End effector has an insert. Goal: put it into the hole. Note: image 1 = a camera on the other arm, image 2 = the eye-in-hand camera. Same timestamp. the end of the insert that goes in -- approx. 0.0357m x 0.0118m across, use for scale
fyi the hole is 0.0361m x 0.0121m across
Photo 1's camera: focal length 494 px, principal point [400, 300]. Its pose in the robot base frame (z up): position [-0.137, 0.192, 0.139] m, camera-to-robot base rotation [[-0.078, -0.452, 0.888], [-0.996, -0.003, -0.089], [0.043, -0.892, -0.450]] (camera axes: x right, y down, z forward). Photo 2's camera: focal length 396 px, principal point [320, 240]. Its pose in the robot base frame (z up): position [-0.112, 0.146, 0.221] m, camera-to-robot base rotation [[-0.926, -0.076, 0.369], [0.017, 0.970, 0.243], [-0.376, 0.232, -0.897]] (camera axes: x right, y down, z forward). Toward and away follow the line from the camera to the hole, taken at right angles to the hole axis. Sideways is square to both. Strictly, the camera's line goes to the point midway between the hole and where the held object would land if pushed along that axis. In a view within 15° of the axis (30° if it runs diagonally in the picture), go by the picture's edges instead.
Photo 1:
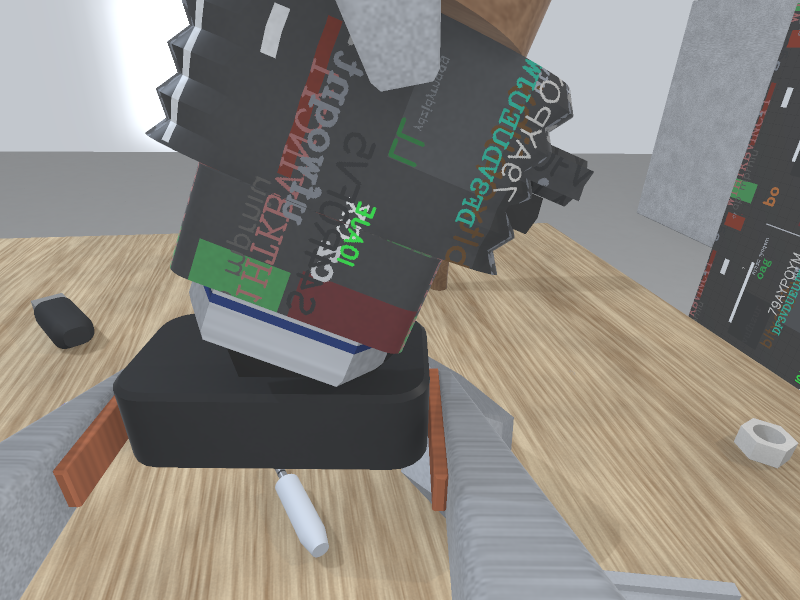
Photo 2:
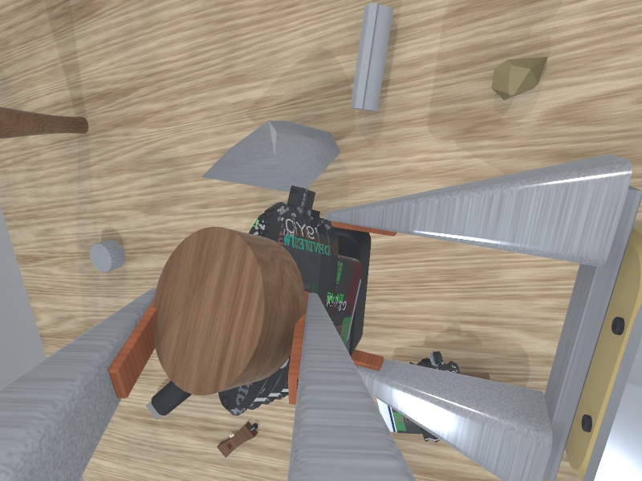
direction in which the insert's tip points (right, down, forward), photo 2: [0.47, 0.13, 0.87]
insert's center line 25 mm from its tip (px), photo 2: [306, 306]
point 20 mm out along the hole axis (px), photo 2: [306, 307]

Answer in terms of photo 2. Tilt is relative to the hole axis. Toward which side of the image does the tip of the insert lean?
Right

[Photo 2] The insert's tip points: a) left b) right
b
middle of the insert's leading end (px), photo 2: [341, 305]
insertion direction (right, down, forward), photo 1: [0.00, 0.89, 0.46]
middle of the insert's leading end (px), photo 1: [278, 349]
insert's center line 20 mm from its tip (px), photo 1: [319, 237]
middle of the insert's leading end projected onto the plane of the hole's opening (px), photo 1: [283, 385]
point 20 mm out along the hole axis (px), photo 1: [299, 258]

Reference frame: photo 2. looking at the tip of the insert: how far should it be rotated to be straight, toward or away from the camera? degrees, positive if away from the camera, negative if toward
-14°

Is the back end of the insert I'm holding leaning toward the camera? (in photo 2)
Yes.
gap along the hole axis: 7 mm
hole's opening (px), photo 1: [309, 358]
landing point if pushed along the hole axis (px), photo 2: [347, 297]
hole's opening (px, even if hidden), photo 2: [327, 286]
